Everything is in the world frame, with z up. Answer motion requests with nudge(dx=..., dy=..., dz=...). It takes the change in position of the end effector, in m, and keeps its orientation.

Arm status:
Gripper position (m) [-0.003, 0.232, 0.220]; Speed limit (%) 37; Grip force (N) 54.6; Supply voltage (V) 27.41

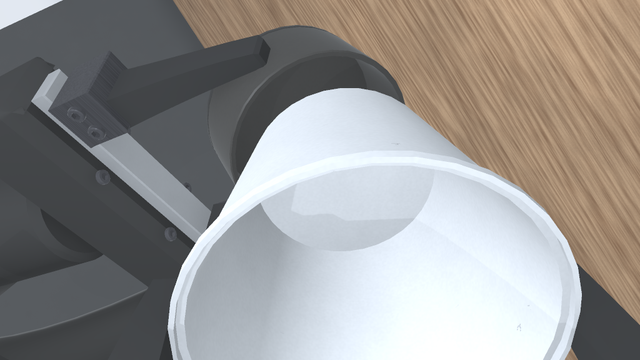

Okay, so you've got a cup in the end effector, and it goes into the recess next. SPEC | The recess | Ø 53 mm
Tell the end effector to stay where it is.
nudge(dx=0.000, dy=0.000, dz=0.000)
